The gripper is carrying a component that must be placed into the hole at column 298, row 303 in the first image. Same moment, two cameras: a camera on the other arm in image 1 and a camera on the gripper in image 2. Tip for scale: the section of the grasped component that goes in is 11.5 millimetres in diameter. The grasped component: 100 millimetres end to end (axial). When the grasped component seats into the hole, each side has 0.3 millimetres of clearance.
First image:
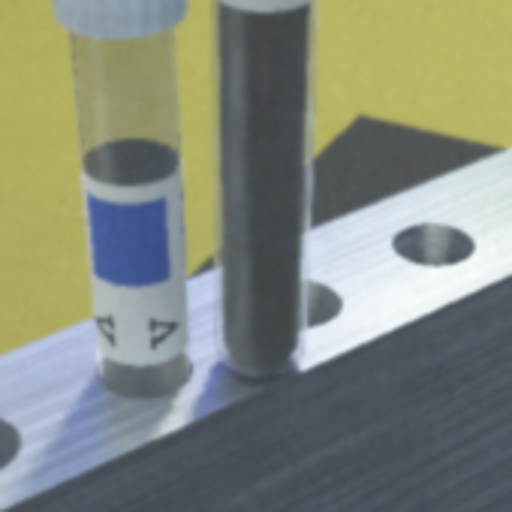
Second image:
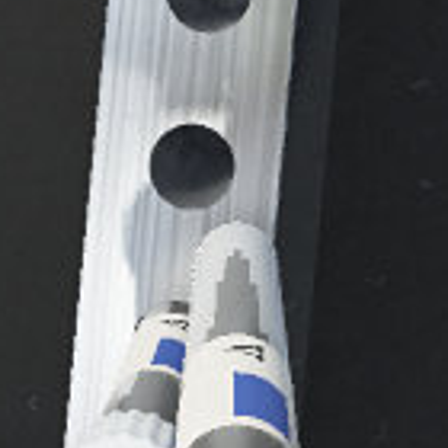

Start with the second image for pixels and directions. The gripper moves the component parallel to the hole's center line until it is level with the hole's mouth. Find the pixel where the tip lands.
(237, 259)

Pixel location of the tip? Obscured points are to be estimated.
(236, 262)

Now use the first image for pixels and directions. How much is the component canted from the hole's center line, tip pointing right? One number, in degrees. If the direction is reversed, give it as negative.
-0.9

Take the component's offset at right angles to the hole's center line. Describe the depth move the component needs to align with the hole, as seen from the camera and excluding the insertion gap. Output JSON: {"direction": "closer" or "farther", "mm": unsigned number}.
{"direction": "farther", "mm": 13}

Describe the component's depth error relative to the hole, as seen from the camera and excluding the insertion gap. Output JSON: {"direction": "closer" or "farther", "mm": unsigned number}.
{"direction": "closer", "mm": 13}

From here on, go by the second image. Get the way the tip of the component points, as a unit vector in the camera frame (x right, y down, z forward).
[0.00, 0.00, 1.00]

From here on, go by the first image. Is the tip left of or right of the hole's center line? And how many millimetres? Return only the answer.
5 mm left

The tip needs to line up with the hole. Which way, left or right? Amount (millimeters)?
5 mm right

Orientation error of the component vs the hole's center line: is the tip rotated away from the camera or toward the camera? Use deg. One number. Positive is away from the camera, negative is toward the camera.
+3.4

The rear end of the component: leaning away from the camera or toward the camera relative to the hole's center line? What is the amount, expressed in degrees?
3.4 degrees toward

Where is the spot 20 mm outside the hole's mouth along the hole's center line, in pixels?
(299, 172)

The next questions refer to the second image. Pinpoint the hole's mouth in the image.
(191, 166)

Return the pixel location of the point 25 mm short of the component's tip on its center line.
(236, 318)

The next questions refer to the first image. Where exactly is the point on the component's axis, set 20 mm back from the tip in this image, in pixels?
(262, 219)

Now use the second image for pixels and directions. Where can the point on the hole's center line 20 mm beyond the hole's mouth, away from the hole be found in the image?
(178, 194)

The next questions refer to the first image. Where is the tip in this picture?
(260, 350)

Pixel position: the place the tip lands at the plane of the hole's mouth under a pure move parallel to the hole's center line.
(260, 362)

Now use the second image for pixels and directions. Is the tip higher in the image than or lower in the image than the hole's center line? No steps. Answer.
lower
